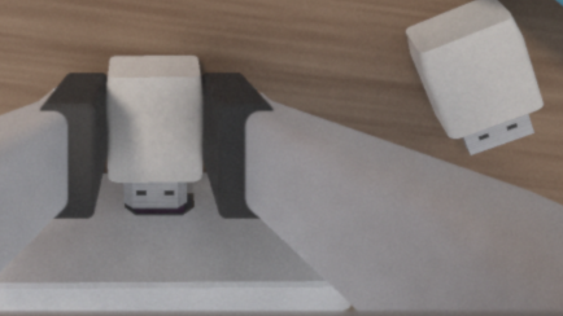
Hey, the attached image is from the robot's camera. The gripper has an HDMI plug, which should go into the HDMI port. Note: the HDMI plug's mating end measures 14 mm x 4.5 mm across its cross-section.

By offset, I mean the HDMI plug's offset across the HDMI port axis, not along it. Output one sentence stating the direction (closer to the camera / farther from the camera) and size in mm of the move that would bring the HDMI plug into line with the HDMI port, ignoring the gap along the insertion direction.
Move it 1 mm farther from the camera.
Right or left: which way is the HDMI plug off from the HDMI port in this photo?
It's off to the left.
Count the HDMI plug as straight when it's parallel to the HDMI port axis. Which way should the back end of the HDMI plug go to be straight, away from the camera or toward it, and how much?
Toward the camera, 7.7 degrees.
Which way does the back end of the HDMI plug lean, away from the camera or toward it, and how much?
Away from the camera, 7.7 degrees.
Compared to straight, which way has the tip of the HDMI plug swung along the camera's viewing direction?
Toward the camera
